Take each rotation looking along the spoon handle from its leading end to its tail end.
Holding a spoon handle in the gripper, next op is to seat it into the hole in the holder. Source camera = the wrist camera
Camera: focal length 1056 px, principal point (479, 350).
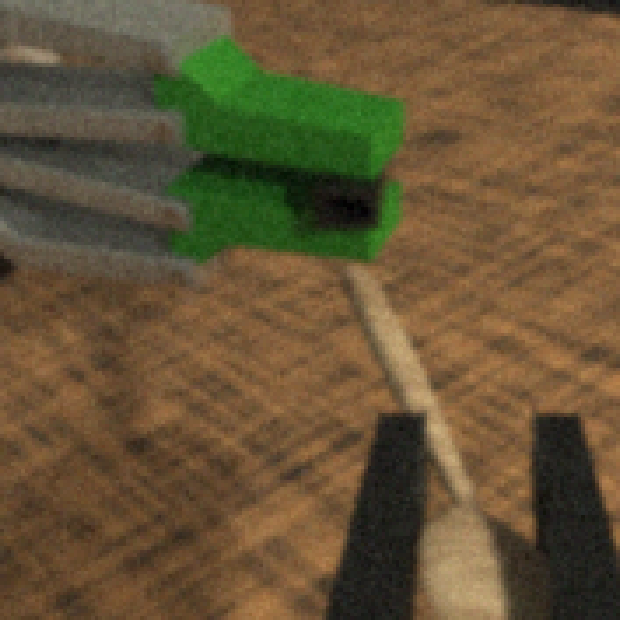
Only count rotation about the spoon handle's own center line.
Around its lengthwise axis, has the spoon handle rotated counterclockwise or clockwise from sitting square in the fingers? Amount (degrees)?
32° counterclockwise
